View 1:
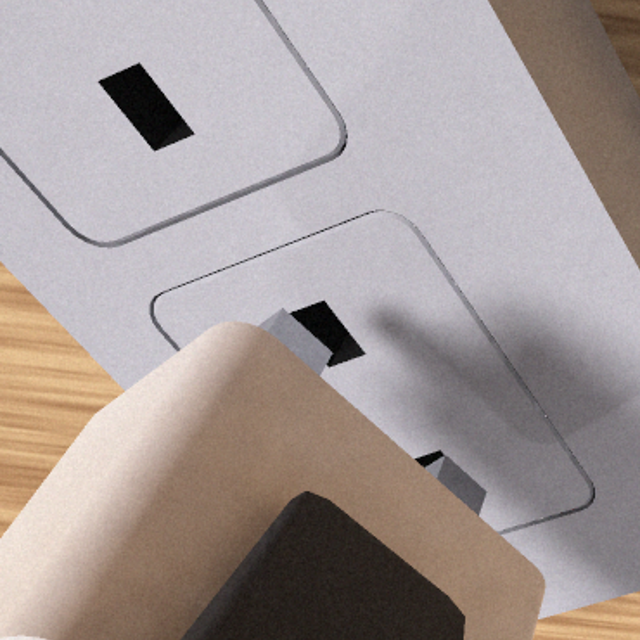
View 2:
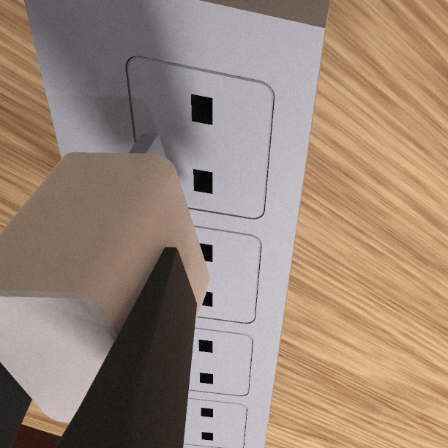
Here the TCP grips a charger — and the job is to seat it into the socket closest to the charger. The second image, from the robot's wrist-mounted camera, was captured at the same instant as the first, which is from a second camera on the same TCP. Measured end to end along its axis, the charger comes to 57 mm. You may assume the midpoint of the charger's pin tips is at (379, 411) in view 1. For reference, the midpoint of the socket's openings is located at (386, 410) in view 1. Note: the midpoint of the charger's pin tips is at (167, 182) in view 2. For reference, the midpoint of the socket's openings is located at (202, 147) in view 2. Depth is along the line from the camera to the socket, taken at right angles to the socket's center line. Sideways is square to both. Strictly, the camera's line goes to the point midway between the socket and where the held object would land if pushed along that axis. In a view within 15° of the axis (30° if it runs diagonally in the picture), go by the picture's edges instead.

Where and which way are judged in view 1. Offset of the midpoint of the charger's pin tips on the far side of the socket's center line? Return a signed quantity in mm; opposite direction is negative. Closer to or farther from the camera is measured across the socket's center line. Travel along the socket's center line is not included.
-8
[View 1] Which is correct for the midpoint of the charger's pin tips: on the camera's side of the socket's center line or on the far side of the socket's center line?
Camera's side
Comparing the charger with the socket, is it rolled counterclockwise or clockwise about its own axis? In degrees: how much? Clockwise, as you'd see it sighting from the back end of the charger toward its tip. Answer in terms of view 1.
12° counterclockwise
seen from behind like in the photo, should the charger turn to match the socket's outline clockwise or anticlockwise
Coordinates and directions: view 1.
clockwise
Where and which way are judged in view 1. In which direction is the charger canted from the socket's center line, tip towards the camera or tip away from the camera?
Away
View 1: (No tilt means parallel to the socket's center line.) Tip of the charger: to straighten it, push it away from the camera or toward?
Toward
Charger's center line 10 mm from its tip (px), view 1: (353, 467)
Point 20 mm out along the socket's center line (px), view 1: (333, 520)
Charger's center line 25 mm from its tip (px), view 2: (132, 248)
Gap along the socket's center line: 10 mm
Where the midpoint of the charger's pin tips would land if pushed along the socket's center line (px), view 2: (178, 160)
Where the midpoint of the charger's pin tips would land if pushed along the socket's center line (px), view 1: (405, 358)
